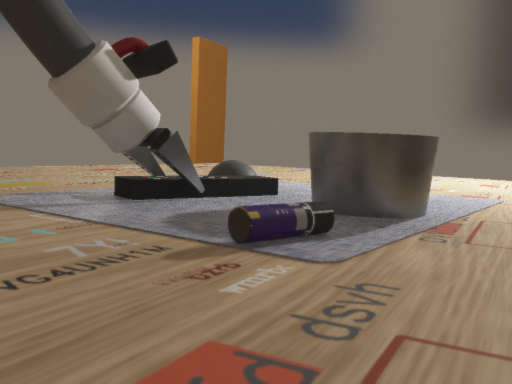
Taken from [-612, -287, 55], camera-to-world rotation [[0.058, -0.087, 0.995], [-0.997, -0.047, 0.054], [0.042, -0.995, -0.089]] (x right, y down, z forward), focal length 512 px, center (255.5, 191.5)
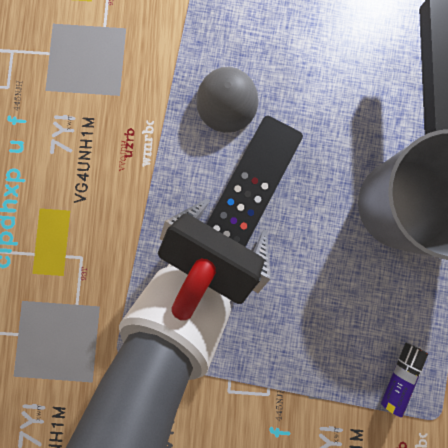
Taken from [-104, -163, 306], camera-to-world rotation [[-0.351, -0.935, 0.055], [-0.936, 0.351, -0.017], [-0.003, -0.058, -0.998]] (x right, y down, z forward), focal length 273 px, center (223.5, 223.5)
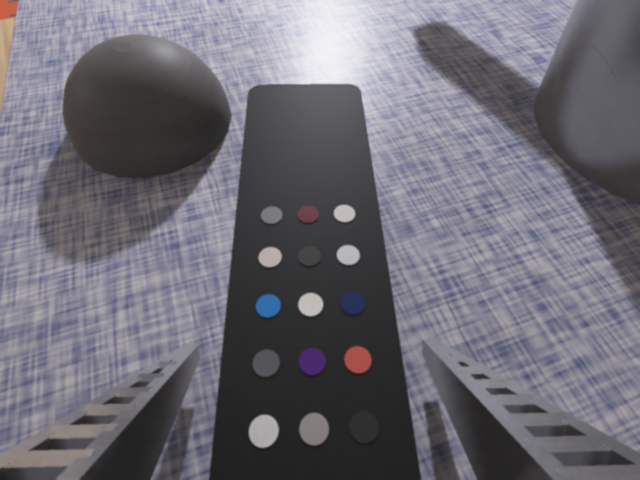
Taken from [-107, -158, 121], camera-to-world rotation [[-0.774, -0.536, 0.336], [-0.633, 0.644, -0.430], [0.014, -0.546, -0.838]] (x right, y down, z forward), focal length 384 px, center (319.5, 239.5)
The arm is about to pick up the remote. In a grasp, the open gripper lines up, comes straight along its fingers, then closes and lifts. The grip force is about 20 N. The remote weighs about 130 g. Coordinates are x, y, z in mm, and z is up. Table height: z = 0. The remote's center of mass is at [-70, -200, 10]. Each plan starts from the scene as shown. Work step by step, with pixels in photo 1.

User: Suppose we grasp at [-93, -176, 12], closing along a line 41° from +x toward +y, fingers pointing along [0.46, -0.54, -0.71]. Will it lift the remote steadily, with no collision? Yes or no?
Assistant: Open fingertips: [160, 181] and [191, 187]
Their height above the table: 12 mm
Way in: clear.
The fingers overlap it by 13 mm from their tips.
Width at the pads: 47 mm
Once gripped, the pads press on it head-on.
Weight: about 130 g
Center of mass: [202, 186]
The pads can hold that.
Answer: Yes

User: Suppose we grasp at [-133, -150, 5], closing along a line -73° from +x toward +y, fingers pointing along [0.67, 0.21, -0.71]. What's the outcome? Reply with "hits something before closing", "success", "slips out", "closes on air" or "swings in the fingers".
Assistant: Open fingertips: [103, 192] and [174, 194]
Their height above the table: 5 mm
Way in: clear.
The fingers overlap it by 17 mm from their tips.
They meet a corner or a slope.
That's too steep for friction to hold.
Answer: slips out

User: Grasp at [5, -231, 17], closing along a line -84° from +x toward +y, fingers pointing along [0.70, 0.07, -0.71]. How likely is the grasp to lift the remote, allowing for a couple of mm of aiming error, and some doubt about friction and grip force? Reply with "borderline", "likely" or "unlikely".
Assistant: Open fingertips: [210, 175] and [265, 177]
Their height above the table: 17 mm
Way in: clear.
The fingers overlap it by 6 mm from their tips.
They meet a corner or a slope.
That's too steep for friction to hold.
Answer: unlikely

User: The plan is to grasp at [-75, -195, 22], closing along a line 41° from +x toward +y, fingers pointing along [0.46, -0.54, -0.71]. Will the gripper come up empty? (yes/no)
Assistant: Open fingertips: [181, 172] and [213, 176]
Their height above the table: 22 mm
Way in: clear.
Between the pads: nothing. They close 1 mm to the side of it.
Answer: yes

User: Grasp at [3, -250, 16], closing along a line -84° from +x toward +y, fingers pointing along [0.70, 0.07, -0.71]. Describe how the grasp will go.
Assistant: Open fingertips: [225, 177] and [280, 179]
Their height above the table: 16 mm
Way in: clear.
The fingers overlap it by 7 mm from their tips.
They meet a corner or a slope.
That's too steep for friction to hold.
Answer: It slips out of the fingers as they lift.
